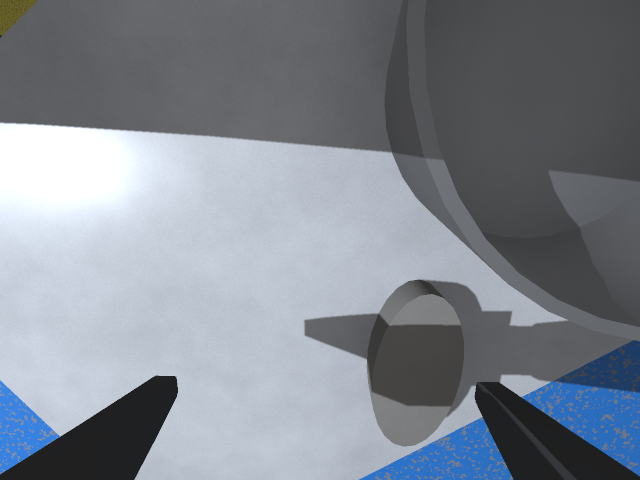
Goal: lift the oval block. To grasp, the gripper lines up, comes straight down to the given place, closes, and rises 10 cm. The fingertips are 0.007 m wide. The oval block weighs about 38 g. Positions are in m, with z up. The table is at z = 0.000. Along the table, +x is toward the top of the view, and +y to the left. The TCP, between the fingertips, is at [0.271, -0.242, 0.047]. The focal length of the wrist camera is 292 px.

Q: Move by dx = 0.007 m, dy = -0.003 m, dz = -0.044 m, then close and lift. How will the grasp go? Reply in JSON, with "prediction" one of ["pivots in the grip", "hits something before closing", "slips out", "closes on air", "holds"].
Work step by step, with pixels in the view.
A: Open fingertips: [226, 307] and [438, 310]
Their height above the table: 0.004 m
Way in: a finger hits the oval block at [459, 321].
Answer: {"prediction": "hits something before closing"}
